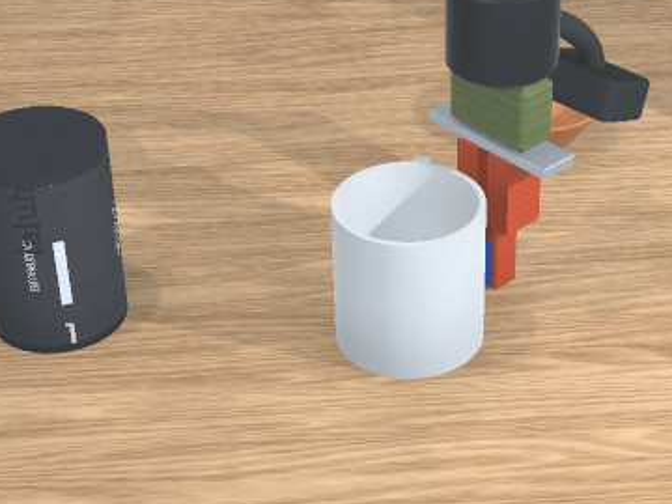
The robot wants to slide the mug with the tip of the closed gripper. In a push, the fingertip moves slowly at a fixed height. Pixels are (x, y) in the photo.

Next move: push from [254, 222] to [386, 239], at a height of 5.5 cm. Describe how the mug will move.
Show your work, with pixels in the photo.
In the photo, it goes mostly right.
The center of mass is at [410, 272]. Projected to the push's height, it's at [410, 242].
The push's line passes through the center of mass.
Pushing right, through the center of mass, slides it with almost no turn.
Answer: It slides along with almost no turn.
